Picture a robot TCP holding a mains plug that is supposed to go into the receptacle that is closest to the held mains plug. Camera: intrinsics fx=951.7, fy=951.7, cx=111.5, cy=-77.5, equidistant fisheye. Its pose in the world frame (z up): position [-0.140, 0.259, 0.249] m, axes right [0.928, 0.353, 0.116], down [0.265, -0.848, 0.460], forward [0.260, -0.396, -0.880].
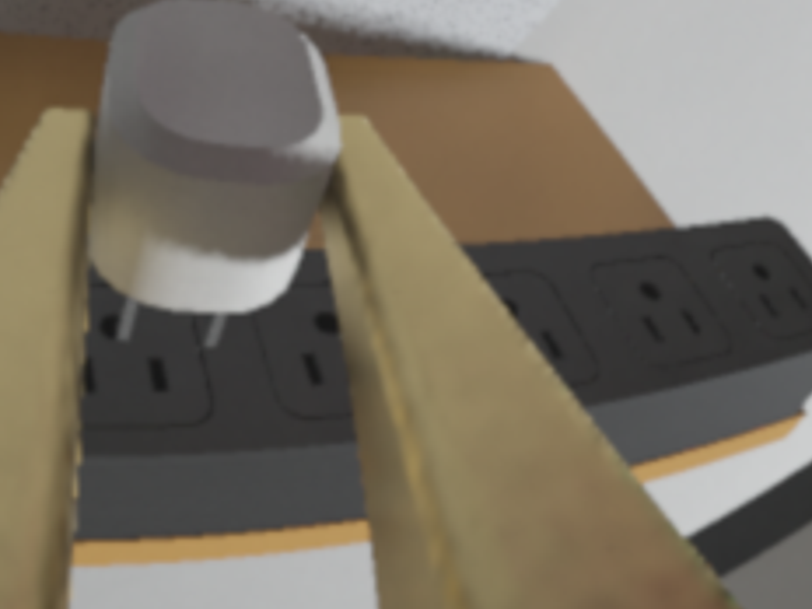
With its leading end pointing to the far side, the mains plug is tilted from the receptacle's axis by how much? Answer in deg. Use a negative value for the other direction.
2.4
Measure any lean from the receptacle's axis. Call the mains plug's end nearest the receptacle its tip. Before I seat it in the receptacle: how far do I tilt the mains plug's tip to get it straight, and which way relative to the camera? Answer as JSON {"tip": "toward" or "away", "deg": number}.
{"tip": "toward", "deg": 2.4}
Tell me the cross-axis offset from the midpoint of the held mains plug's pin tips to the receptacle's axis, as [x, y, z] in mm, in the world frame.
[-1.3, -0.3, -10.2]
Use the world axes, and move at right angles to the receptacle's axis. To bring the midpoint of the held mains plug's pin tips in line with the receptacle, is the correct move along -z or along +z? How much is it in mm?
10.2 mm -z
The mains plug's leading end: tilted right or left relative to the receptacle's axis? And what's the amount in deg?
1.4° right
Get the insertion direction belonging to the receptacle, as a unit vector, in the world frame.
[0.20, -0.98, 0.00]
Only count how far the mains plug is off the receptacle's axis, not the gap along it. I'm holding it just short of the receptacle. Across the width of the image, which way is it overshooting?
To the right.
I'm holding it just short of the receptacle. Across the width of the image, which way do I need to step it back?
To the left.
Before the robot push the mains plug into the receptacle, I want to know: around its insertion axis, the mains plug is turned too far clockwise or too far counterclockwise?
Too far clockwise
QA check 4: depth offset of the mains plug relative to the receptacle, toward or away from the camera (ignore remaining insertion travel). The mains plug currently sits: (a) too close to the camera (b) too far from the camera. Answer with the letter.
a
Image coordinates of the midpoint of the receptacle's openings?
[118, 352]
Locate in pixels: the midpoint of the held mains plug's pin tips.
[165, 302]
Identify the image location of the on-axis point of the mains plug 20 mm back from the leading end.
[189, 212]
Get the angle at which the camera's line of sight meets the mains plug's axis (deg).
40.1
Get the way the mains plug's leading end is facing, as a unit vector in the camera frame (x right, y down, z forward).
[-0.13, 0.87, 0.47]
